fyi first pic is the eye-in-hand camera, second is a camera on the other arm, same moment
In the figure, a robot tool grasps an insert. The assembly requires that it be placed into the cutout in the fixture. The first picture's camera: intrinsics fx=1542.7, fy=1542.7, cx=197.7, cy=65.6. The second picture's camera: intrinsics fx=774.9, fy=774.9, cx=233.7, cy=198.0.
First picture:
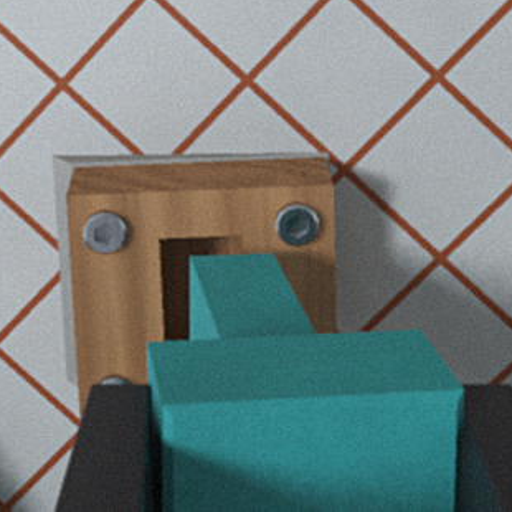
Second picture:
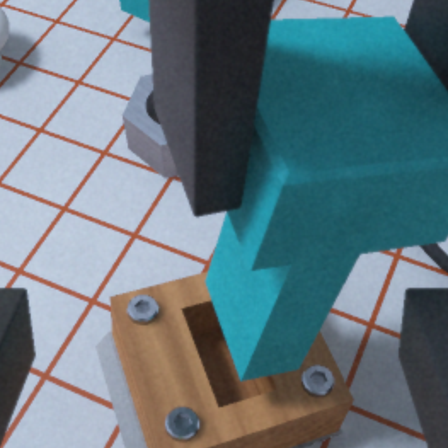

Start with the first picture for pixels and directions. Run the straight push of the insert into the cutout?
No. Tilt the insert's back end 7° left, pivoting on its tip. Roll it 2° counterclockwise, as seen from its back end. Move the insert 3.9 mm left. Then push it straight in.
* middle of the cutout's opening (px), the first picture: (203, 310)
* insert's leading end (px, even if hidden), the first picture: (230, 328)
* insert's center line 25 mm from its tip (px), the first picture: (258, 399)
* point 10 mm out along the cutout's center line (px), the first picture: (203, 336)
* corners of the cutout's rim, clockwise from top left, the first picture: (158, 238), (241, 235), (247, 381), (166, 384)
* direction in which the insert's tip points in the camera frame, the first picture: [-0.12, -0.20, 0.97]
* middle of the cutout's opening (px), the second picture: (227, 347)
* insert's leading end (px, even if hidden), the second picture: (249, 326)
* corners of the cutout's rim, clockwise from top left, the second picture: (181, 308), (235, 293), (277, 389), (218, 407)
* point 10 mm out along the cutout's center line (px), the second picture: (232, 322)
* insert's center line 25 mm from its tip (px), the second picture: (281, 248)
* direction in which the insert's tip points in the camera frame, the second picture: [-0.21, 0.66, 0.73]
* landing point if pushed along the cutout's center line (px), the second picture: (245, 343)
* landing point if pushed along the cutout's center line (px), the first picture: (229, 310)
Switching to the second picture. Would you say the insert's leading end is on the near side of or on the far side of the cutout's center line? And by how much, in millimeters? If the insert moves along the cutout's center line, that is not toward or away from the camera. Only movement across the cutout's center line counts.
1.8 mm to the far side
